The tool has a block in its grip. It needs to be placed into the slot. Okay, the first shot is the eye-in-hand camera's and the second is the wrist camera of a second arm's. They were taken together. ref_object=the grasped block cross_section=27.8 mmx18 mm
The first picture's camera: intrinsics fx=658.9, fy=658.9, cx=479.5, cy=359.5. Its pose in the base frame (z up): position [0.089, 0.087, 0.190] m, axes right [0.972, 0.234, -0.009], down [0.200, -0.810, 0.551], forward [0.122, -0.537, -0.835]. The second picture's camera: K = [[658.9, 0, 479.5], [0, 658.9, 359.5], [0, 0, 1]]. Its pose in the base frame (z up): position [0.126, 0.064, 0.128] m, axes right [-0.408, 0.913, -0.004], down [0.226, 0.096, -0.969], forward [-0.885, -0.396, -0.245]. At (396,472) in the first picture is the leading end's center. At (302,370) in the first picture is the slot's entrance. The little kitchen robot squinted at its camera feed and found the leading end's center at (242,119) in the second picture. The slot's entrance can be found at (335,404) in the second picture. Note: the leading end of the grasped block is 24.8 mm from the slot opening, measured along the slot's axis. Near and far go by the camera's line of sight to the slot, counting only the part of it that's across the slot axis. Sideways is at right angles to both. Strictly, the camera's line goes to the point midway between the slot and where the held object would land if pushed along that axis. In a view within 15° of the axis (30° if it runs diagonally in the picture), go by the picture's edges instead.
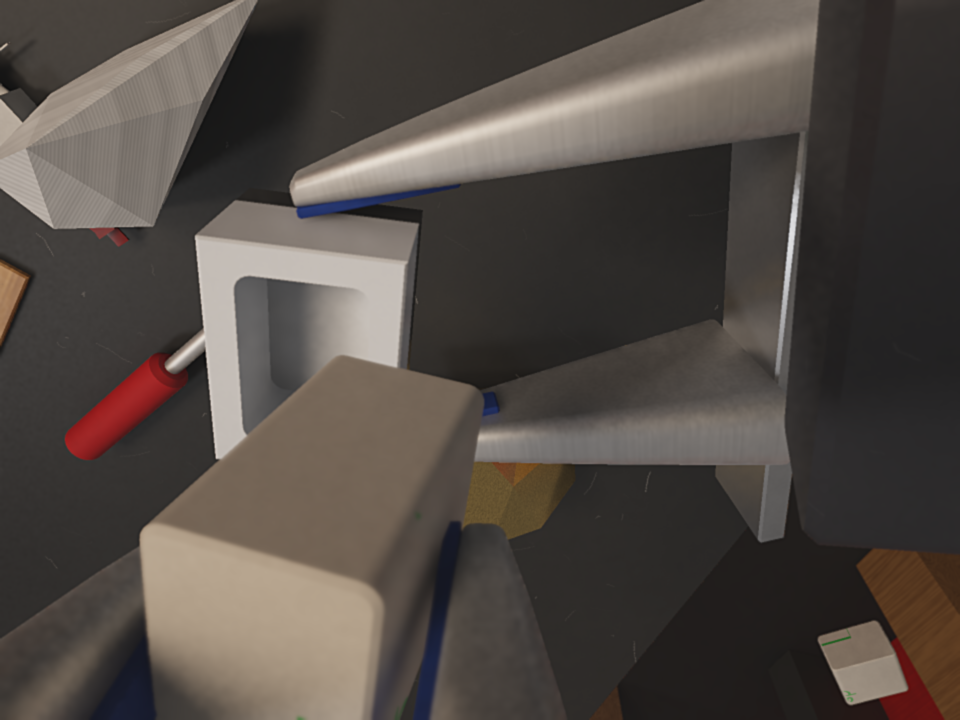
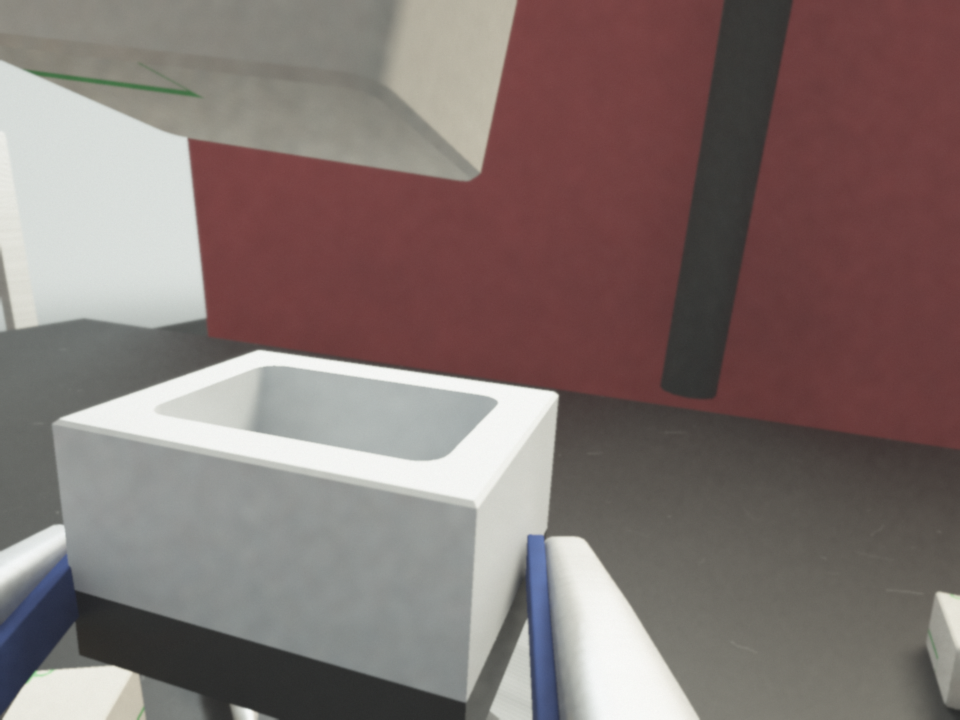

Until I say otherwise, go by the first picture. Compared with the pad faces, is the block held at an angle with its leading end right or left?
Right
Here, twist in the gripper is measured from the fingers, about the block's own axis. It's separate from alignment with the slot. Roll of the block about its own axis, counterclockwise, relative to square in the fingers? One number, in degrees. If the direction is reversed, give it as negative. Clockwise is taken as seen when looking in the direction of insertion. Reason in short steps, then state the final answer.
Across its leading end, its midline runs from (329,455) to (465,490)
Square in the fingers, that would run from (330,465) to (465,480)
So it's rolled about 10° clockwise
So: -10
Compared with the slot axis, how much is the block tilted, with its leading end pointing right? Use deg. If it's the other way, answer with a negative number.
14
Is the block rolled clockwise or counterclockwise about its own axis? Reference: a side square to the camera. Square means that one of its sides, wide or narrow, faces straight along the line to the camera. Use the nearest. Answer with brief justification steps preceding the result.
Across its leading end, its midline runs from (329,455) to (465,490)
Square to the camera, that would run from (335,435) to (456,510)
So it's rolled about 21° counterclockwise
So: Counterclockwise
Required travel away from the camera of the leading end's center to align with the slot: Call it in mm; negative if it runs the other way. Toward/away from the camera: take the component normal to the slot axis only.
7.0
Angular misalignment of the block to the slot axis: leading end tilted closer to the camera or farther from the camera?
Farther
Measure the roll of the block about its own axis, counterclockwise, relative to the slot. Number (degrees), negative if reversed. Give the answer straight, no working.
-1
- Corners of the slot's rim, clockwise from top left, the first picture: (232,273), (371,290), (363,452), (243,439)
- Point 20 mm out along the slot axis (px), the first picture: (263,452)
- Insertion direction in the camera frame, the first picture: [0.01, -0.50, 0.86]
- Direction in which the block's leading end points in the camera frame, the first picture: [0.22, -0.38, 0.90]
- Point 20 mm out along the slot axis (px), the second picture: (335,196)
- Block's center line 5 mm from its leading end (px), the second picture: (257,40)
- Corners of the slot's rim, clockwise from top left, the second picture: (139,411), (267,363), (504,397), (438,466)
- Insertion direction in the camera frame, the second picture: [-0.05, 0.97, 0.25]
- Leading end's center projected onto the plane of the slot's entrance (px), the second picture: (255,476)
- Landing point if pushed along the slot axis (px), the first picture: (416,365)
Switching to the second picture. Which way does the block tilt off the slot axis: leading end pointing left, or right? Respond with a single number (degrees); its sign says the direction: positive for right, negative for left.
-12
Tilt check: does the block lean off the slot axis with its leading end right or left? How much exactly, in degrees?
Left, 12°
